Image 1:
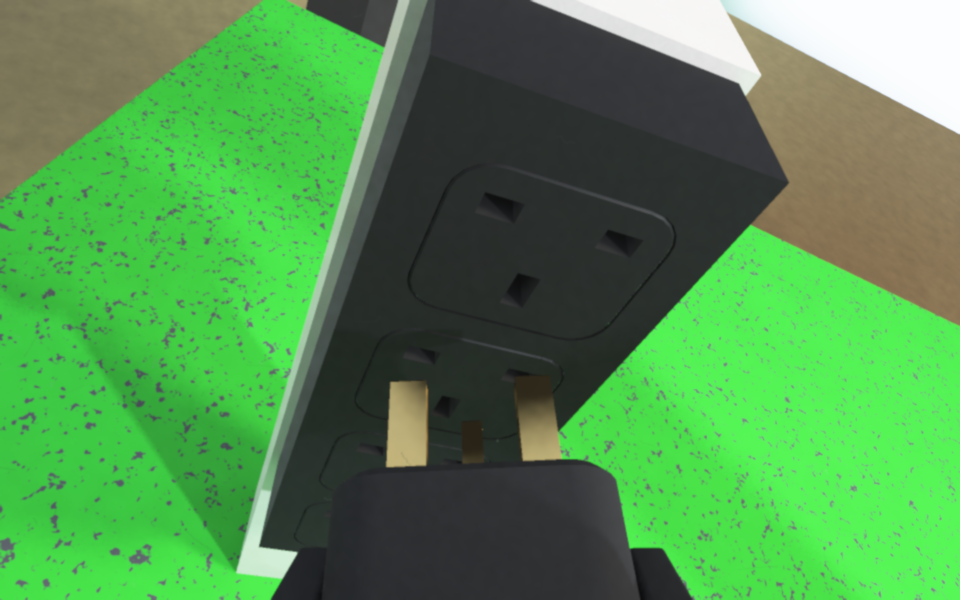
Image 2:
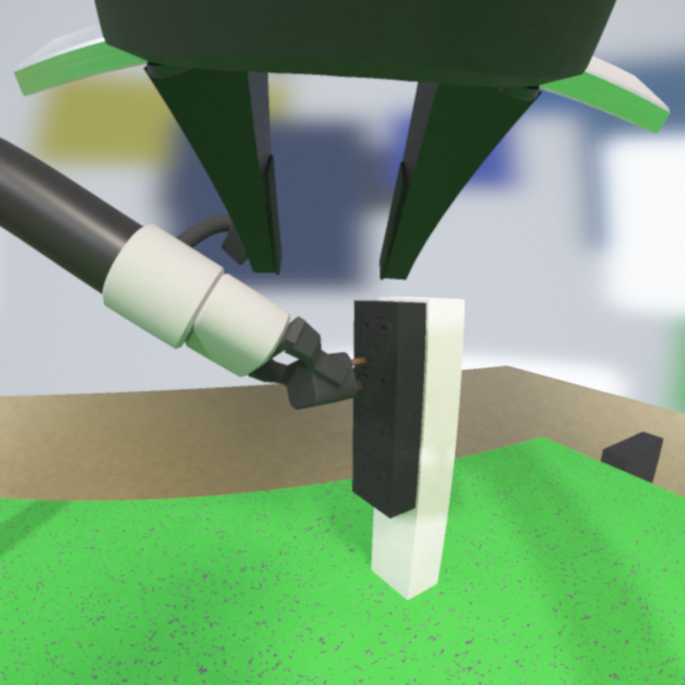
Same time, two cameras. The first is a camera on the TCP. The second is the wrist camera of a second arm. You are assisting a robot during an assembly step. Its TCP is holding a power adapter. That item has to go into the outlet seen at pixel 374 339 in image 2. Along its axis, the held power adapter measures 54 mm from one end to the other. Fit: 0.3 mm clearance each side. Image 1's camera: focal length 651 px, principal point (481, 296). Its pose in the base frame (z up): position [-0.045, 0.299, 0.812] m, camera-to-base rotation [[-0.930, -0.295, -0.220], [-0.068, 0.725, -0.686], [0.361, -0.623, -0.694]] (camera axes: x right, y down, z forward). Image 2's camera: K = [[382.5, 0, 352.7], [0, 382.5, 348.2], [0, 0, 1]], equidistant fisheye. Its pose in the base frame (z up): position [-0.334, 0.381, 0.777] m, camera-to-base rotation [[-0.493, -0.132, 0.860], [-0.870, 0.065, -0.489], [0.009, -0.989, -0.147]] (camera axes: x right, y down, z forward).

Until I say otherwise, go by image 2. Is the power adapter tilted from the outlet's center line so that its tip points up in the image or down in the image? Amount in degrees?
1° up
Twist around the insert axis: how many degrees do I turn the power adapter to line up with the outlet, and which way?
21°, clockwise
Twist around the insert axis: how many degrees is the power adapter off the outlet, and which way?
21°, counterclockwise
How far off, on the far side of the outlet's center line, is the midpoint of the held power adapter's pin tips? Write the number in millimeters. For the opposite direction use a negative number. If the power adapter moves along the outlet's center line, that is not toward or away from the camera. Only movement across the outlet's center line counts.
7.5
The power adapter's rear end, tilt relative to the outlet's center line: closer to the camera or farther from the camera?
closer
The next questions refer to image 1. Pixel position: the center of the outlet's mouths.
(537, 264)
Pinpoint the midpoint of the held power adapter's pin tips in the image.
(471, 410)
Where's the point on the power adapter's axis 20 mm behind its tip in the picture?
(475, 511)
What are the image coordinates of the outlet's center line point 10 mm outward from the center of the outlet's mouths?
(540, 307)
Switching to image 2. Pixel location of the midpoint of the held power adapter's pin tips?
(358, 375)
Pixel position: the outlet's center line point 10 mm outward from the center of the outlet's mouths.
(363, 340)
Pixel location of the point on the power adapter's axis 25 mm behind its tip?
(332, 379)
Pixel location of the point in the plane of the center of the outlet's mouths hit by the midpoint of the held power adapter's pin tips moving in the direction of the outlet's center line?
(372, 373)
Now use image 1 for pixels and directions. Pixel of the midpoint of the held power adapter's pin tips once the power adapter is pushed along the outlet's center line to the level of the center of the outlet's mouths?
(471, 352)
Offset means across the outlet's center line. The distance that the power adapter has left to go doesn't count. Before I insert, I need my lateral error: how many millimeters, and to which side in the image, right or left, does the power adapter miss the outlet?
12.8 mm, left
